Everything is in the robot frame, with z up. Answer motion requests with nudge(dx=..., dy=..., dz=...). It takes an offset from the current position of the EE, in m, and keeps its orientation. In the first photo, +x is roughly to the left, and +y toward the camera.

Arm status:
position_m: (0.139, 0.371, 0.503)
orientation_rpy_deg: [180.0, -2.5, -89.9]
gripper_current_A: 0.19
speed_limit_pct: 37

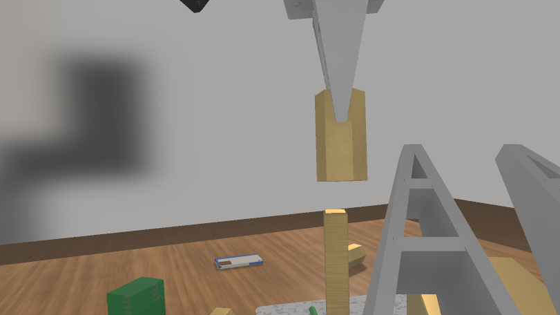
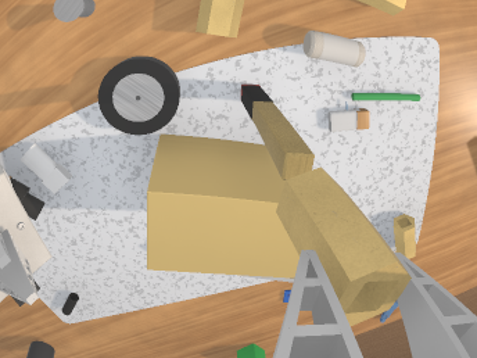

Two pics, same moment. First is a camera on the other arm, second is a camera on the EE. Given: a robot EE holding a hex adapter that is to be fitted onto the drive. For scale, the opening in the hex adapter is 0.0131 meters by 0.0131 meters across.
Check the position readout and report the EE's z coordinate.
0.503 m
